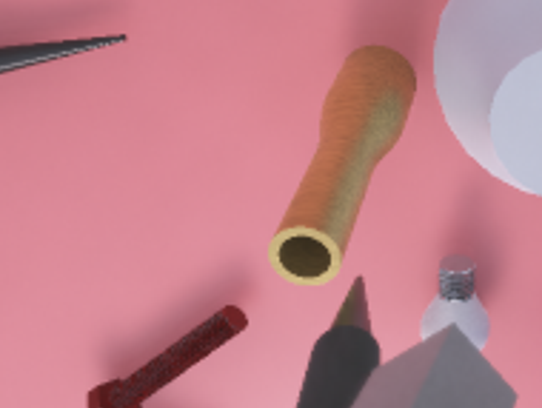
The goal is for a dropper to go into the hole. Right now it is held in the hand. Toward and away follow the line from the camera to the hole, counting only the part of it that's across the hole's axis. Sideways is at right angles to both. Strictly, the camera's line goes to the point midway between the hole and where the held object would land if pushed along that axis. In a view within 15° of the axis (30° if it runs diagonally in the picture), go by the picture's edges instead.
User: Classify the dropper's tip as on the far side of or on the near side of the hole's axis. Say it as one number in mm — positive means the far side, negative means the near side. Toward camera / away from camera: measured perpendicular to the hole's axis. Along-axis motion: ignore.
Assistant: 0
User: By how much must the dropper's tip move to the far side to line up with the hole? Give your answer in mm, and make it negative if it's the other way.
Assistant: 0
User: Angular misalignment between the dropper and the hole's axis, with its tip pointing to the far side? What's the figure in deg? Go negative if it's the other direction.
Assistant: 19
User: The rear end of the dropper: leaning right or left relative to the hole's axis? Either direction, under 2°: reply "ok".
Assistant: ok
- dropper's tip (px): [359, 279]
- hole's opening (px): [305, 257]
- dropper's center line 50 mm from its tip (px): [344, 370]
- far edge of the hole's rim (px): [298, 276]
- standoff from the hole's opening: 1 mm
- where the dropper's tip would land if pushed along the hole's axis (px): [360, 275]
